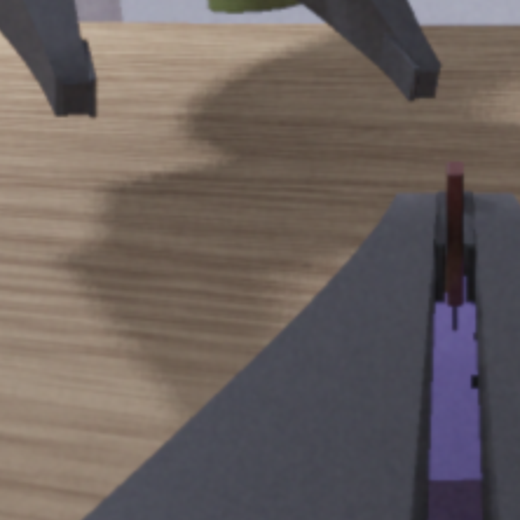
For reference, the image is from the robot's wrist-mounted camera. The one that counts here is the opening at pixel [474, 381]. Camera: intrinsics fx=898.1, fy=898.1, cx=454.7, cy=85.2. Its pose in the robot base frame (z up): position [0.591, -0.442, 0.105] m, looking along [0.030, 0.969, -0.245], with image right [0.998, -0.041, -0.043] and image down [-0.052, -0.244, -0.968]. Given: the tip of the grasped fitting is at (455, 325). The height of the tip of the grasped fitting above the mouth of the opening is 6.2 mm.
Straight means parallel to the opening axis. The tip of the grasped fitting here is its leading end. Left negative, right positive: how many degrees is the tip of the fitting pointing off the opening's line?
-2.5°
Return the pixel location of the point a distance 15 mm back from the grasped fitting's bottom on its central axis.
(455, 248)
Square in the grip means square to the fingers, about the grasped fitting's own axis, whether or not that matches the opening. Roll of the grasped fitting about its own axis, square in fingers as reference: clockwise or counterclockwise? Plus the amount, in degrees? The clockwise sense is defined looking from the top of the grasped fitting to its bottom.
Hard to tell from this view: probably between 5.0 degrees clockwise and 33.0 degrees counterclockwise. A closer look or another angle would help.
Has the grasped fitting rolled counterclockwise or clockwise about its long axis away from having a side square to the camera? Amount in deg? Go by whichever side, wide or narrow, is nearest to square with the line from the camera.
Can't tell exactly from this view: somewhere between 34.0 degrees clockwise and 5.0 degrees counterclockwise. I'd look again from closer, or from another side.
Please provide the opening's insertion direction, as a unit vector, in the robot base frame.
[0.00, 0.00, -1.00]
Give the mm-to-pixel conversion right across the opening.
5.8
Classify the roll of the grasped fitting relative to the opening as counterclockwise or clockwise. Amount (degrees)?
Can't tell exactly from this view: somewhere between 9.0 degrees clockwise and 30.0 degrees counterclockwise. A closer look or another angle would help.
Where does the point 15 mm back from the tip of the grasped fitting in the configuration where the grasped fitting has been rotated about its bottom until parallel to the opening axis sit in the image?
(451, 248)
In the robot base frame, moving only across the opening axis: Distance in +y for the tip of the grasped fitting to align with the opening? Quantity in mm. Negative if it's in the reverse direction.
-9
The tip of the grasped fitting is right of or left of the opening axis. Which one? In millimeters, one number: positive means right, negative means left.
-3
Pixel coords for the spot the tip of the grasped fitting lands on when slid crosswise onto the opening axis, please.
(473, 349)
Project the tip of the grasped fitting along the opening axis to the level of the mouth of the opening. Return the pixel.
(456, 356)
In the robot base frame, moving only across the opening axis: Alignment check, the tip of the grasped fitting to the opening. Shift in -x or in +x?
+x
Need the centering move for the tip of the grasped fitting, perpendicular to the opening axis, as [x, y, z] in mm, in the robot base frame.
[2.7, -8.5, 0.0]
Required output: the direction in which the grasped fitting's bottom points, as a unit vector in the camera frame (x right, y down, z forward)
[0.00, 0.97, 0.25]
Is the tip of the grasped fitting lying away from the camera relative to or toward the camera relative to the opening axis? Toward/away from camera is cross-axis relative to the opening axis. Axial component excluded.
Away
